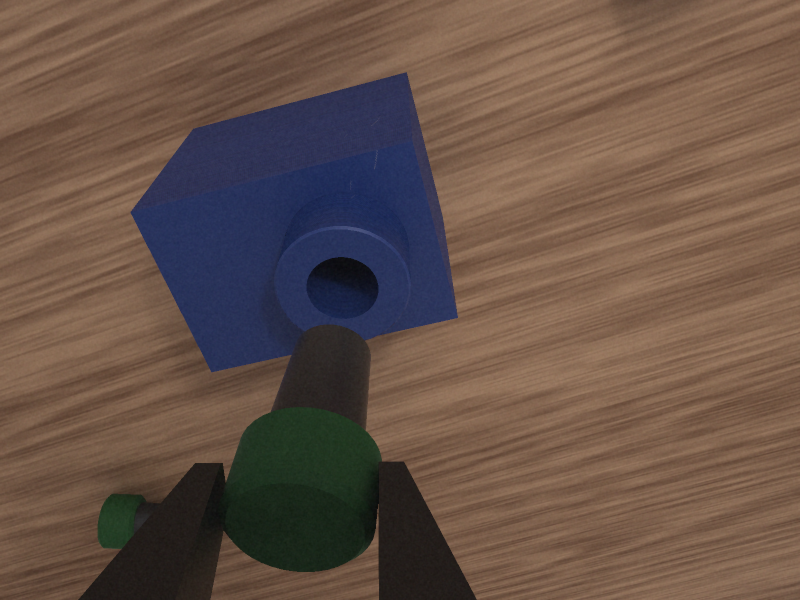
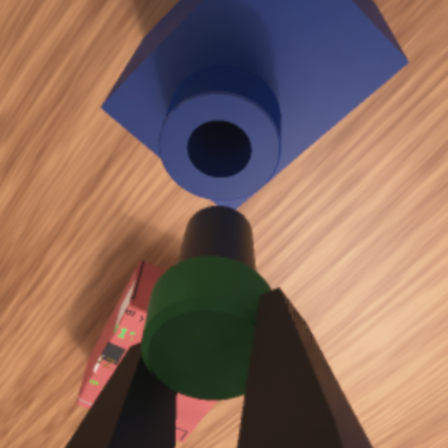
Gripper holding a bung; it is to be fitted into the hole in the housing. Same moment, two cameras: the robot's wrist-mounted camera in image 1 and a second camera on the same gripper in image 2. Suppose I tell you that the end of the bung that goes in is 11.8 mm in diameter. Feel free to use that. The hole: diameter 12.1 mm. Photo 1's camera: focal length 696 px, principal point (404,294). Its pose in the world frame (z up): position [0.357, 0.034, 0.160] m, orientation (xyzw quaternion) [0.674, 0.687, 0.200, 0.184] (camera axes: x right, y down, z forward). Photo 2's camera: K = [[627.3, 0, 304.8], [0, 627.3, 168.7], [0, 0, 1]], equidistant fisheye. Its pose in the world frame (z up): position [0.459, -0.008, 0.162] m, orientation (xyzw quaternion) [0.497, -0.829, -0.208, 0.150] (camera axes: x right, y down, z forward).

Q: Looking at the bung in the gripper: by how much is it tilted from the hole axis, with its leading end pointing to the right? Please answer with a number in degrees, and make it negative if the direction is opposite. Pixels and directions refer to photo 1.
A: +3

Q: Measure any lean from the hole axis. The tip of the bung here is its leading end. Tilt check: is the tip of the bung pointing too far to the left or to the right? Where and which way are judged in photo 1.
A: right

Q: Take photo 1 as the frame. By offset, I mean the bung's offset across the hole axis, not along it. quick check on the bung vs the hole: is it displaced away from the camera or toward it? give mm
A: toward the camera, 3.2 mm

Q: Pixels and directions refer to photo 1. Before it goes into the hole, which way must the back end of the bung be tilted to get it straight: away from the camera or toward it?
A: The back end must be tilted 4° toward the camera.

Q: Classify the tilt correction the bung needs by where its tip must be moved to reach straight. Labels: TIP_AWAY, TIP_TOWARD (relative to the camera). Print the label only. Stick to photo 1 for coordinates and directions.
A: TIP_AWAY

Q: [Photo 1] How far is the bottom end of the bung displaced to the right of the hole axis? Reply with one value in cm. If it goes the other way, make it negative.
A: -0.04

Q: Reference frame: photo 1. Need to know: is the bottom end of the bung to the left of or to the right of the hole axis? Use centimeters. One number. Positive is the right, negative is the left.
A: -0.04

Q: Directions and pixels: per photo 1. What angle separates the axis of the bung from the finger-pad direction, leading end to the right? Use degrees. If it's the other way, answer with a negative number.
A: +5
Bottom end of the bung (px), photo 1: (332,355)
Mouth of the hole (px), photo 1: (342,288)
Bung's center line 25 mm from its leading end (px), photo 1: (300,504)
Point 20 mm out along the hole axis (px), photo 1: (334,361)
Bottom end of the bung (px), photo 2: (218,235)
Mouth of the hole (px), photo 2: (219,149)
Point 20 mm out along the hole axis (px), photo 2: (209,209)
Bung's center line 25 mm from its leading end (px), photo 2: (210,340)
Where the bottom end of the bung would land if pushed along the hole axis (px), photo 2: (228,163)
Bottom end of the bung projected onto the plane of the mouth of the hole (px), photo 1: (342,271)
